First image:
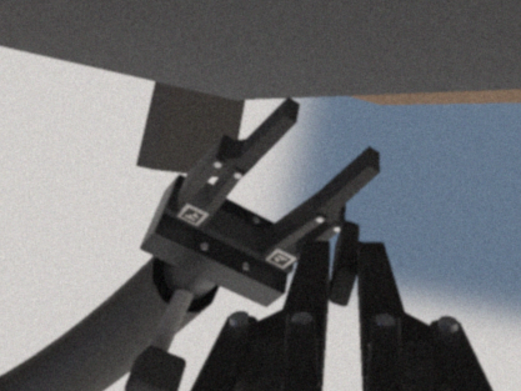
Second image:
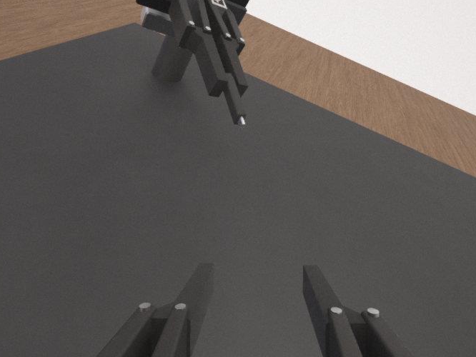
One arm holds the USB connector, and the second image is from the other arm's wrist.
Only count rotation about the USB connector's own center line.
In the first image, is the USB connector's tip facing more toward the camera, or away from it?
away
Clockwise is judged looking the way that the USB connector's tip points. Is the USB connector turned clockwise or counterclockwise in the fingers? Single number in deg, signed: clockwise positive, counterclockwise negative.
+16
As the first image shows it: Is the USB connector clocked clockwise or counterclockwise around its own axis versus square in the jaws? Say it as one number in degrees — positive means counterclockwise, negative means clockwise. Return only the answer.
-16
